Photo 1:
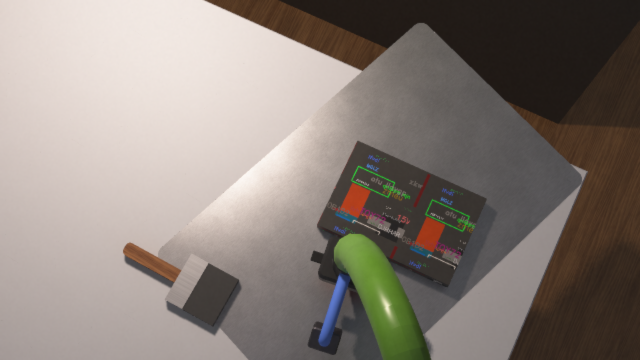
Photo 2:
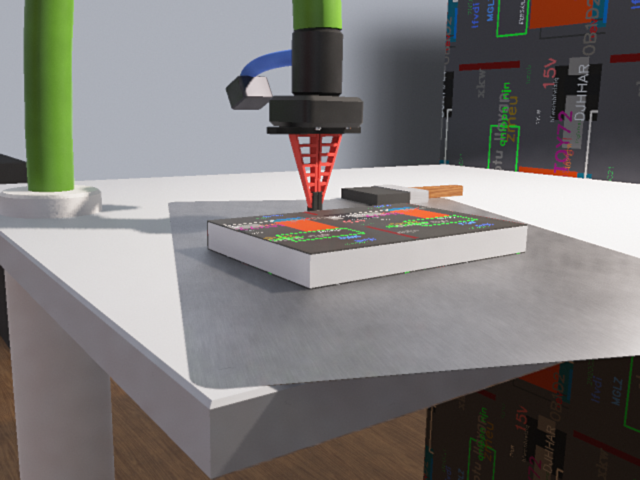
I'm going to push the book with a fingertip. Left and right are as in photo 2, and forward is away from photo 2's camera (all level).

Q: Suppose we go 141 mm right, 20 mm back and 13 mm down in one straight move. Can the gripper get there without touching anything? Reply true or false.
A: false
